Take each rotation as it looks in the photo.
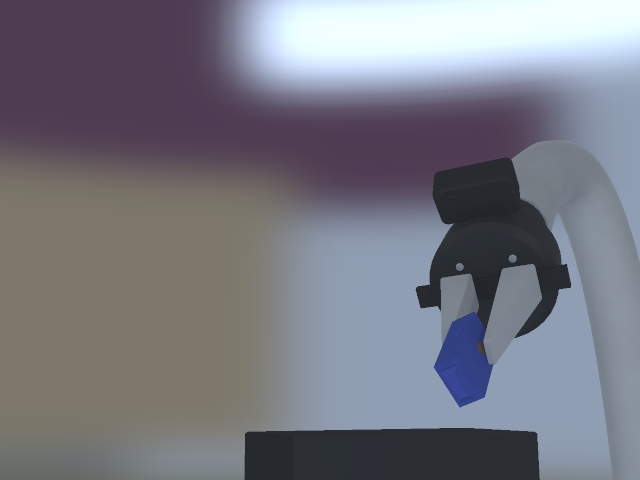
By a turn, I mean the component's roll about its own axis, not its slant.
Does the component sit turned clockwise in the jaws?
no

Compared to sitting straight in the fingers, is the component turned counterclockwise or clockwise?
counterclockwise
